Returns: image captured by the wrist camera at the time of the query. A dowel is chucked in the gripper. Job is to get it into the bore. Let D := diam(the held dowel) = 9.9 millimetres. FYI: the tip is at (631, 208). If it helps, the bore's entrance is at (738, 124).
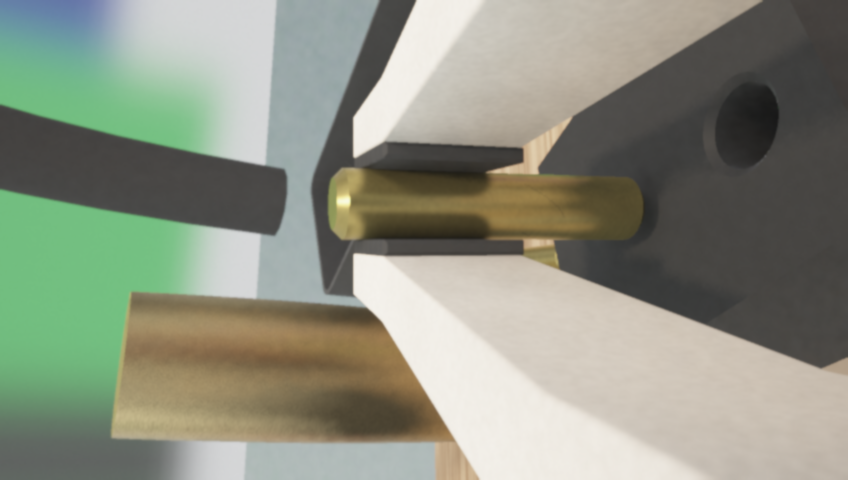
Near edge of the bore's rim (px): (771, 124)
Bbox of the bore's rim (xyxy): [708, 80, 772, 168]
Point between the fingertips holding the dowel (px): (415, 206)
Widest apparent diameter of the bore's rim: 90 px
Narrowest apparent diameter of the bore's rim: 61 px
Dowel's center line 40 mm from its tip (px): (385, 204)
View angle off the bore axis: 50°
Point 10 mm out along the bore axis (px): (672, 117)
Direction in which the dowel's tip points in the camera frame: [0.95, 0.00, 0.30]
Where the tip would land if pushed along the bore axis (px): (644, 209)

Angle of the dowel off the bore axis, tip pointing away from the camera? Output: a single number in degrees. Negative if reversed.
+2

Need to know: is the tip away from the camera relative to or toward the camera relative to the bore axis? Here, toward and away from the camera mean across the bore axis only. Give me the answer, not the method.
Away

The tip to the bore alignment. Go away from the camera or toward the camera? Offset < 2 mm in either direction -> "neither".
Toward

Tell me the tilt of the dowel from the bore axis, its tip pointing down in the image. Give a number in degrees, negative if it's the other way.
-2

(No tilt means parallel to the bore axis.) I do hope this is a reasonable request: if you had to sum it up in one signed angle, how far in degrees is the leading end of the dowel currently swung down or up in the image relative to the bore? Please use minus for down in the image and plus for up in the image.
+2°
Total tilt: 3°
